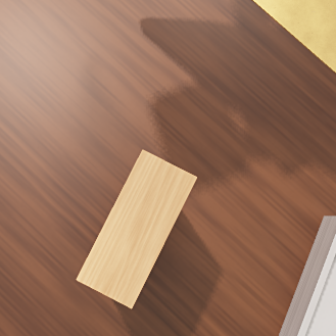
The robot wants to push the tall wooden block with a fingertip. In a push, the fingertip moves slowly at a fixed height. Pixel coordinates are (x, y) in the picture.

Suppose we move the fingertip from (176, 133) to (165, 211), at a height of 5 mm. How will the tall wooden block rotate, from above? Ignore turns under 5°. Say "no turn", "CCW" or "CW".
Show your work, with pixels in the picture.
In the picture, it goes mostly down.
The center of mass is at (133, 226).
The push's line passes right of the center of mass.
Pushing down, right of the center of mass, turns it clockwise.
Answer: CW
